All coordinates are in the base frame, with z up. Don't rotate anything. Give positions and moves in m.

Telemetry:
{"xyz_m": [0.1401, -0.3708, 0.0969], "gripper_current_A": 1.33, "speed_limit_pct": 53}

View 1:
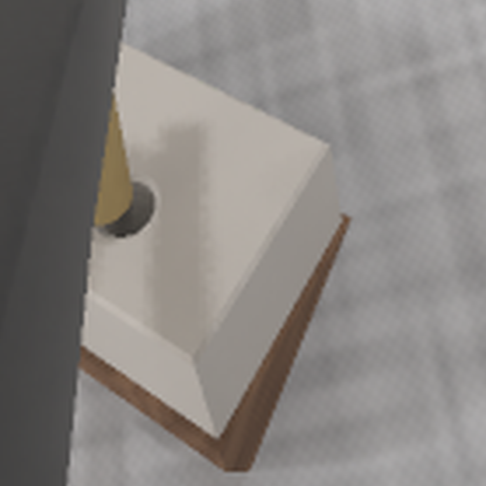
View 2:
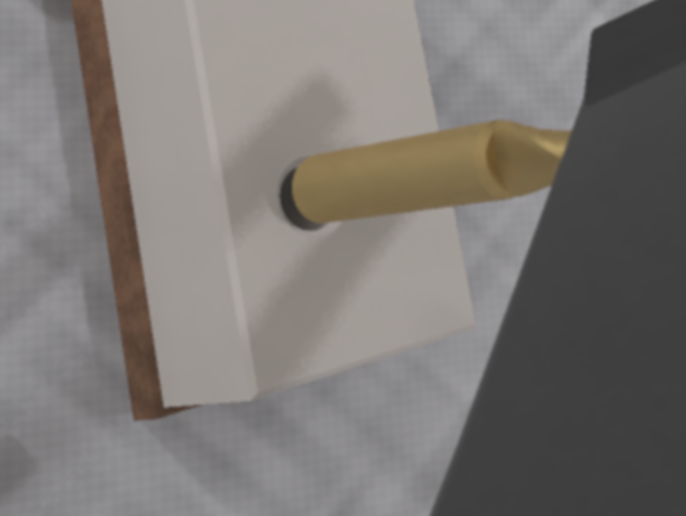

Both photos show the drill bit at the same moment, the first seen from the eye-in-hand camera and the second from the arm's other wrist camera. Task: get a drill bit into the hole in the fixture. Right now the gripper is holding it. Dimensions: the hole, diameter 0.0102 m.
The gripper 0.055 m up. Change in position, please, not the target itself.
[0.0000, 0.0000, 0.0550]
